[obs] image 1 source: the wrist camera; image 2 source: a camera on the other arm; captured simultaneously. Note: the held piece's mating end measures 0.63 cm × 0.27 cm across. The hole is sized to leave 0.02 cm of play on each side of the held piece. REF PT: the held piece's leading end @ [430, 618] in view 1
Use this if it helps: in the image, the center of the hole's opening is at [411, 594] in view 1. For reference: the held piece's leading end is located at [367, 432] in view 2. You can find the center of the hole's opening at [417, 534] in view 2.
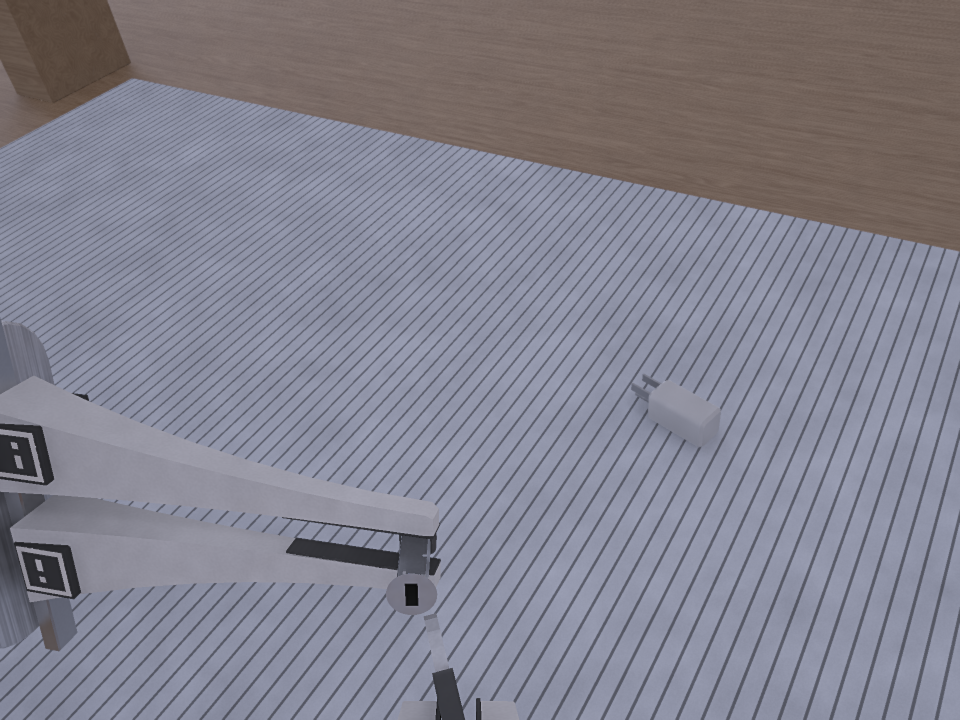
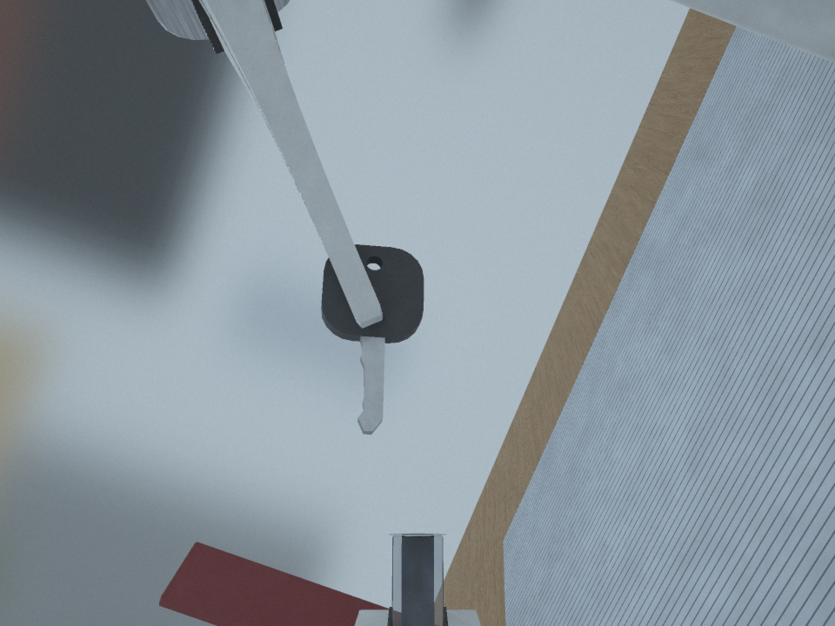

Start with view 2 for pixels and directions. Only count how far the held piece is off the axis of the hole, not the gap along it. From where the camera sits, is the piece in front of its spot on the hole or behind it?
behind
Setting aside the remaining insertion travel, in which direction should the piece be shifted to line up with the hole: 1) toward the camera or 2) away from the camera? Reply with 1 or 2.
1
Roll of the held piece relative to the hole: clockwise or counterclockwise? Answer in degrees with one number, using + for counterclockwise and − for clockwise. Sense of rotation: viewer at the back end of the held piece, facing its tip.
8.6
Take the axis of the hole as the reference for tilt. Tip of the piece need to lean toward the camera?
No
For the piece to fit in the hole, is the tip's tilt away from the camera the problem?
No
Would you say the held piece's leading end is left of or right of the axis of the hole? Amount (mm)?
left, 11.0 mm
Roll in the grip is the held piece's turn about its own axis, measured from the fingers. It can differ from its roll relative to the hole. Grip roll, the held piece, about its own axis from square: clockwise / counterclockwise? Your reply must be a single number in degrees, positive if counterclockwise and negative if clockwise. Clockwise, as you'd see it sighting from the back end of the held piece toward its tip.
9.9
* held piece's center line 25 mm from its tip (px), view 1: [451, 708]
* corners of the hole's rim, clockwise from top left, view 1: [404, 583], [417, 583], [418, 605], [405, 605]
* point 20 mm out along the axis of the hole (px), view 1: [406, 654]
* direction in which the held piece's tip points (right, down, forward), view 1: [-0.20, -0.39, 0.90]
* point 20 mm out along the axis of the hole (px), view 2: [417, 438]
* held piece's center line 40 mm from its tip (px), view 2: [373, 275]
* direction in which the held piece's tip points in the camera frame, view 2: [-0.01, 0.90, -0.43]
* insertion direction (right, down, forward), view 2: [0.00, 0.97, -0.25]
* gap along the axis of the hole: 21.7 mm
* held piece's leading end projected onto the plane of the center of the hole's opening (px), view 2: [366, 533]
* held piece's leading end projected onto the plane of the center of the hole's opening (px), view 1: [434, 555]
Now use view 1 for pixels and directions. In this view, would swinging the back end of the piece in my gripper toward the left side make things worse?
No
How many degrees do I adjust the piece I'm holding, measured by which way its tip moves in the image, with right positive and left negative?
10.9°
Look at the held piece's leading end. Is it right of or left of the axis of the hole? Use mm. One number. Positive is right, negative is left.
4.7
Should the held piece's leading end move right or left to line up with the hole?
left
